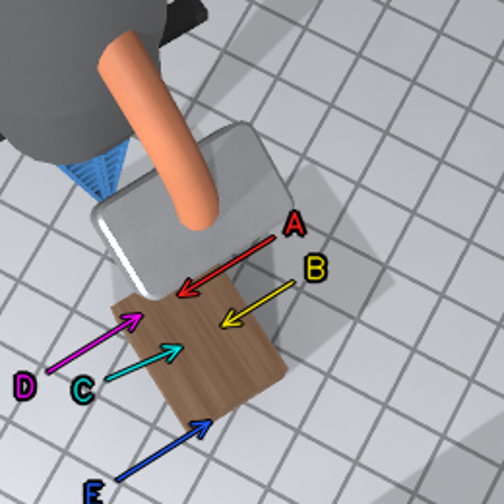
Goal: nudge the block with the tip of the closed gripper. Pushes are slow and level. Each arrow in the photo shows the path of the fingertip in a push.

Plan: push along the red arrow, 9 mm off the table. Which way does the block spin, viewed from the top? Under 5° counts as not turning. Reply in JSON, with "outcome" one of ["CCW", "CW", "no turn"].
{"outcome": "CCW"}

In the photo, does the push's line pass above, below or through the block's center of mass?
Above it

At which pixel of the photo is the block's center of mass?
(198, 343)

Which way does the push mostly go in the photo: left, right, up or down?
left
